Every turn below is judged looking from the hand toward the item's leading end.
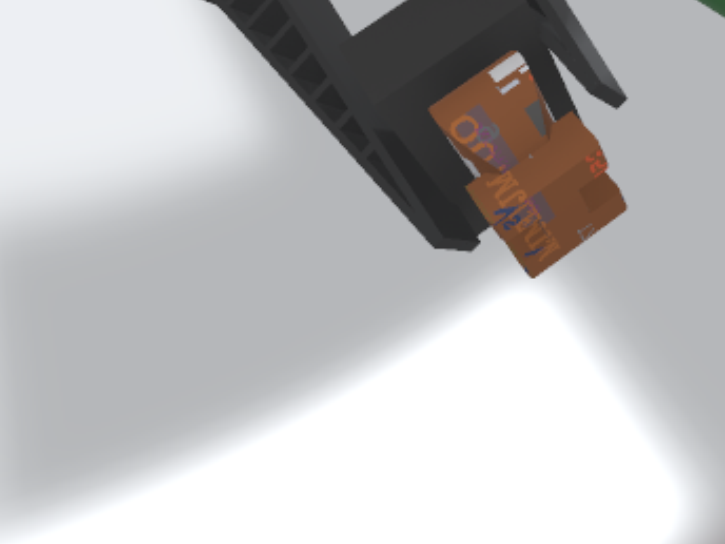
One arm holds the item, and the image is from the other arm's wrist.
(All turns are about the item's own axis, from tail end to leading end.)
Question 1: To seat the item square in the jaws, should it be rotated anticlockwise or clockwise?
clockwise
